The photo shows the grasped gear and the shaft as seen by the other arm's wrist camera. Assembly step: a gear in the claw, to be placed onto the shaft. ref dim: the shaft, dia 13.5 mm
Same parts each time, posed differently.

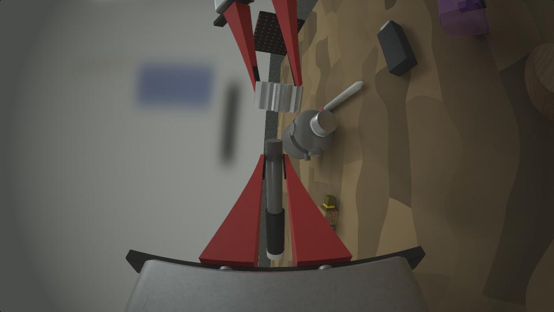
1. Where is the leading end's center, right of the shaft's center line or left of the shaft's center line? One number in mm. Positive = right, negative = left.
3
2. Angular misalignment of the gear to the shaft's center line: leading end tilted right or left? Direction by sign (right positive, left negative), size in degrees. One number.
-7
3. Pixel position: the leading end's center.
(277, 107)
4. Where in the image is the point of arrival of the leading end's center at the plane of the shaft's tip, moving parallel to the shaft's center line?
(277, 139)
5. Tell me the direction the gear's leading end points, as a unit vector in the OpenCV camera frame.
[-0.11, 0.92, 0.38]

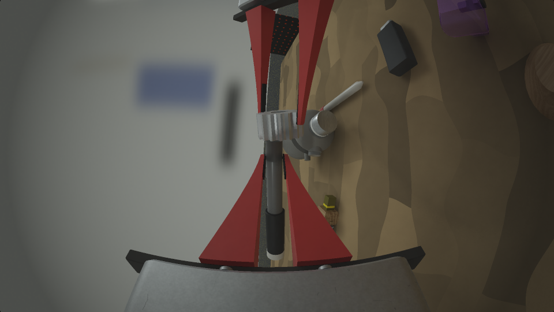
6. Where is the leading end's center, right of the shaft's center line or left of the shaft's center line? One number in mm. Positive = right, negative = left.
6
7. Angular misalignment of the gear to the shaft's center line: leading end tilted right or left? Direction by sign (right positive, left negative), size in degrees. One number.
4
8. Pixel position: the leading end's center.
(281, 135)
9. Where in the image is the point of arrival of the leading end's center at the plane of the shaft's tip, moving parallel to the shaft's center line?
(281, 139)
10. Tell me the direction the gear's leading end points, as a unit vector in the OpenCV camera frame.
[0.08, 0.95, 0.30]

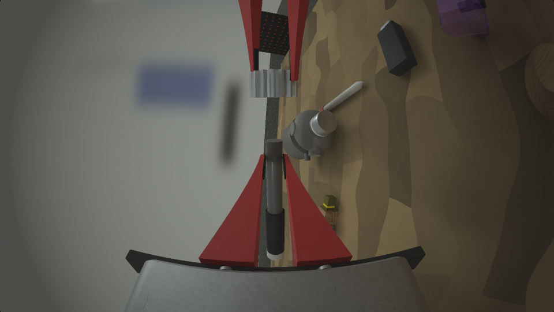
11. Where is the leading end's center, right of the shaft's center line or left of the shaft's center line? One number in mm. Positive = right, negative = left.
0
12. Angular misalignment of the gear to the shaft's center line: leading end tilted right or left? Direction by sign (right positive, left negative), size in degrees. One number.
0
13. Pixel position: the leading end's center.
(273, 97)
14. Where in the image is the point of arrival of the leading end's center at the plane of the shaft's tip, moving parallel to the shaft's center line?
(274, 140)
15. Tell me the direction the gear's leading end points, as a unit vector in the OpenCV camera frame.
[0.01, 0.96, 0.28]

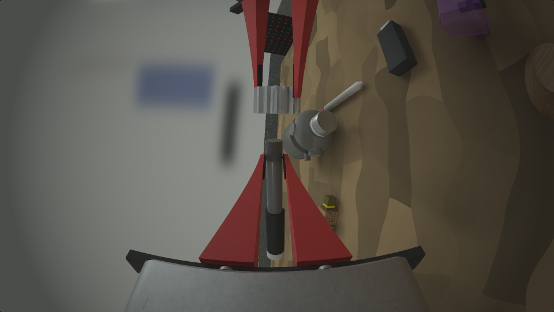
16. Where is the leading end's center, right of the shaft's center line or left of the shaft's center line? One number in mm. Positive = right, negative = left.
2
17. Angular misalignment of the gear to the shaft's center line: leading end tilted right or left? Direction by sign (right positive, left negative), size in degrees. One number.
-2
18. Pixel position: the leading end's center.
(276, 113)
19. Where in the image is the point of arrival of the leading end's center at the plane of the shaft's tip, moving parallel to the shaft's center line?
(276, 140)
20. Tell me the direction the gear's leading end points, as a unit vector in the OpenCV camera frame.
[-0.02, 0.98, 0.20]

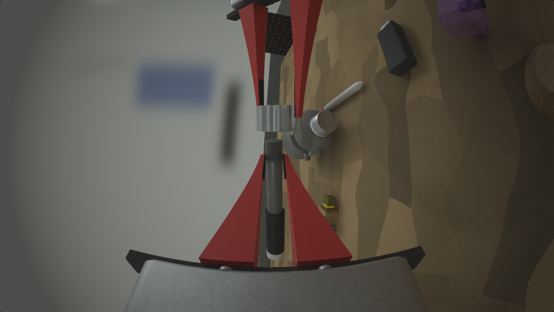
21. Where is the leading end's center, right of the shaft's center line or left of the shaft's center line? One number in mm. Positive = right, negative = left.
4
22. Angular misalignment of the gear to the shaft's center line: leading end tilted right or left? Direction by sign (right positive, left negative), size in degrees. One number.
0
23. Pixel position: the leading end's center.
(278, 130)
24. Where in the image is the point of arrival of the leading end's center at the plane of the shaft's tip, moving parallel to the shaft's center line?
(278, 139)
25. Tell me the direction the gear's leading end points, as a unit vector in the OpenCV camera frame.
[0.00, 0.98, 0.19]

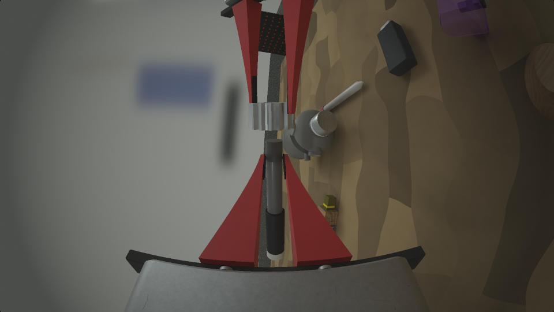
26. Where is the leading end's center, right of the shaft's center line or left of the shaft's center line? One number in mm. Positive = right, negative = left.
-2
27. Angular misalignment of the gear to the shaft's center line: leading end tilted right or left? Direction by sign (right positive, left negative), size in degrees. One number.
0
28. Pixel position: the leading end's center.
(271, 127)
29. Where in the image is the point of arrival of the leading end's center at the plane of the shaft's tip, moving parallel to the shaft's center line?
(271, 140)
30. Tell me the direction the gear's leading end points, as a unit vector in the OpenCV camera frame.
[0.01, 0.96, 0.28]

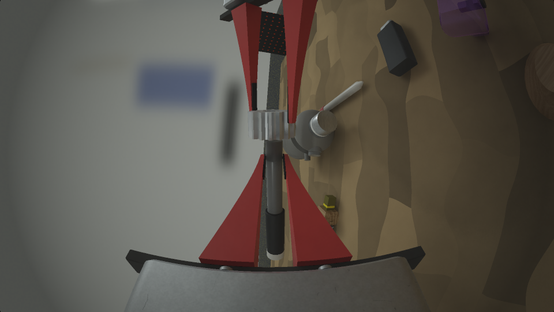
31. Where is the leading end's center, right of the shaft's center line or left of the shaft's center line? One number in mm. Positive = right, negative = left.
-2
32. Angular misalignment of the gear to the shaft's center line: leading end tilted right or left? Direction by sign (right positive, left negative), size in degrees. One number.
0
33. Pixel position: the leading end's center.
(271, 135)
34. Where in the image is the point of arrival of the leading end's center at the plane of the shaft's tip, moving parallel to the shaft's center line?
(271, 141)
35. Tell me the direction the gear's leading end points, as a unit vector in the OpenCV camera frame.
[0.01, 0.96, 0.28]

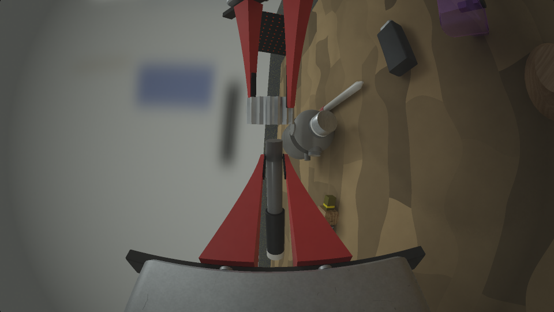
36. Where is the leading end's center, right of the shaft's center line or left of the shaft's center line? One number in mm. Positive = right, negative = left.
-3
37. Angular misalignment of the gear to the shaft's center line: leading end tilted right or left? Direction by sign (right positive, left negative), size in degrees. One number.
-1
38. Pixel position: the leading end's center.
(270, 123)
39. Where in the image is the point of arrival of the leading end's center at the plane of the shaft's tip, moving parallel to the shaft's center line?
(270, 141)
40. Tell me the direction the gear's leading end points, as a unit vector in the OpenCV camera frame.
[-0.01, 0.98, 0.21]
